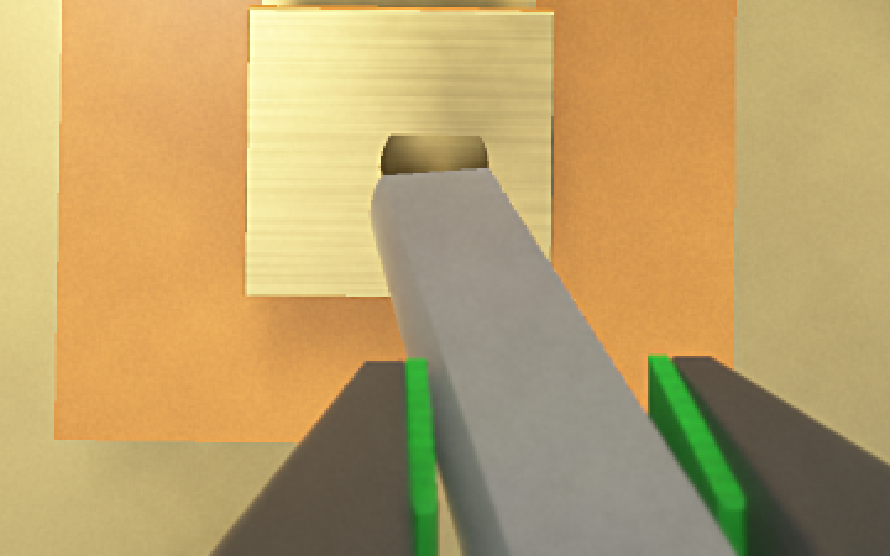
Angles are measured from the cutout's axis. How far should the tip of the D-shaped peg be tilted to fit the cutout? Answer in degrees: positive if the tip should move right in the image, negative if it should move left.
+8°

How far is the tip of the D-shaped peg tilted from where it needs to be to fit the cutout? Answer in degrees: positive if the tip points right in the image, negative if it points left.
-8°

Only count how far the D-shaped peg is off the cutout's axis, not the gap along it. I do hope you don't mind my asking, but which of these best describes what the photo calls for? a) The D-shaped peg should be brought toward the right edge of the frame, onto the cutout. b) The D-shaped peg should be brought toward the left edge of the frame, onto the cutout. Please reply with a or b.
a

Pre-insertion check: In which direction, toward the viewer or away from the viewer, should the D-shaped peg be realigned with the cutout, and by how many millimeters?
Away from the viewer, 6 mm

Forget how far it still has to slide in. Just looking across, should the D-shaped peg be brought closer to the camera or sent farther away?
farther away

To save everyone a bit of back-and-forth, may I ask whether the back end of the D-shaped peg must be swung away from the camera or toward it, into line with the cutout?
Toward
